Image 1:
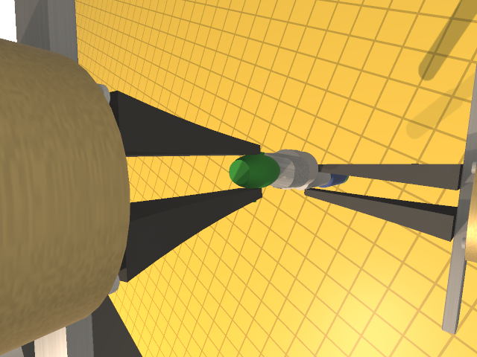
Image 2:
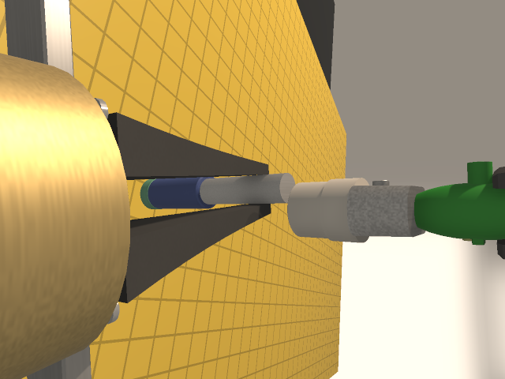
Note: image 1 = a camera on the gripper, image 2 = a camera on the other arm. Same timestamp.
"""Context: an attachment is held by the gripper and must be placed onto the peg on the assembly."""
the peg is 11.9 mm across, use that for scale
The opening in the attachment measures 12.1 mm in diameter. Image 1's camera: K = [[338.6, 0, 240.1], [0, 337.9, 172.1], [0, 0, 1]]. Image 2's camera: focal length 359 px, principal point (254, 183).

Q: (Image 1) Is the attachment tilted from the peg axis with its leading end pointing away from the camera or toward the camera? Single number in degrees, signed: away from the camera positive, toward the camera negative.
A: 0
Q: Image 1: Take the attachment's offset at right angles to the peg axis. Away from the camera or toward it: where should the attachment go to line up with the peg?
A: Away from it
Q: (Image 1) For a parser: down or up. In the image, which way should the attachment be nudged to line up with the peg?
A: down
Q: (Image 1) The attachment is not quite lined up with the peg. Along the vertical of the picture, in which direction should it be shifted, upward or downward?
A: Downward
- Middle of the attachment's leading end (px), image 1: (302, 168)
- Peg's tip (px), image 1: (299, 180)
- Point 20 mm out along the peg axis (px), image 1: (286, 182)
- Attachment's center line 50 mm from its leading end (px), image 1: (261, 170)
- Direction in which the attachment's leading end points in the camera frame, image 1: [0.53, -0.03, 0.85]
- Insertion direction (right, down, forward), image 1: [0.53, -0.04, 0.85]
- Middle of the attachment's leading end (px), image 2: (301, 209)
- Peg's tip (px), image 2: (288, 188)
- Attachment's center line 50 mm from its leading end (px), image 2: (453, 211)
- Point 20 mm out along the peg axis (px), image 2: (335, 185)
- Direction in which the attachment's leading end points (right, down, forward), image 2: [-0.80, 0.04, 0.60]
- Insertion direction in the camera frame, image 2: [-0.80, 0.05, 0.60]
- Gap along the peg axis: 0.0073 m
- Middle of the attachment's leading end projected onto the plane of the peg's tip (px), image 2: (284, 209)
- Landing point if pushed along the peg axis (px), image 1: (306, 168)
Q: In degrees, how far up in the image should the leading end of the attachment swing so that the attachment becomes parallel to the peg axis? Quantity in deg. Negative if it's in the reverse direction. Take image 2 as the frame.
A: -1
